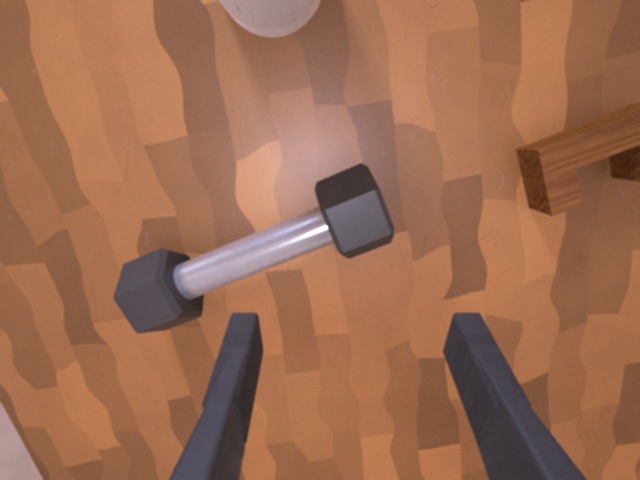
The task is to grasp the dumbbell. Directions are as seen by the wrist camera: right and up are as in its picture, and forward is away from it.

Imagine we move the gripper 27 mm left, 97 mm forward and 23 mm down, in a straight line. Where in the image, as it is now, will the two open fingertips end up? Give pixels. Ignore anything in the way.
(246, 325) and (345, 325)

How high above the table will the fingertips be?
36 mm

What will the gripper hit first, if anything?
Nothing
